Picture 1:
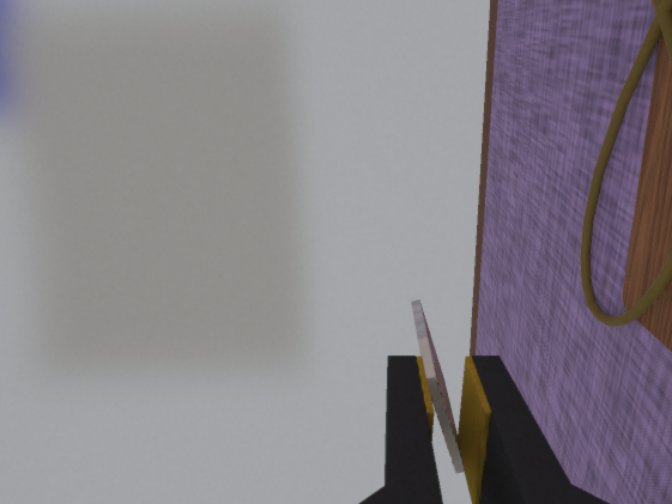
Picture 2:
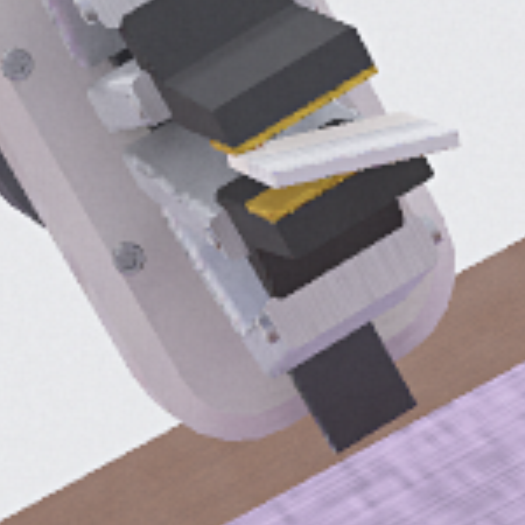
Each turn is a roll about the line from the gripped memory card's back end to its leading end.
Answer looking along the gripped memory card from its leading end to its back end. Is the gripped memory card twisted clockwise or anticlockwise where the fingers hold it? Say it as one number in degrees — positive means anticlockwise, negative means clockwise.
-18
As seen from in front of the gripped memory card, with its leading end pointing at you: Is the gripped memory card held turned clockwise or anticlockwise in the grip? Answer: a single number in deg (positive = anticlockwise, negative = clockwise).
-18
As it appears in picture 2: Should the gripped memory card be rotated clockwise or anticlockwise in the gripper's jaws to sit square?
anticlockwise
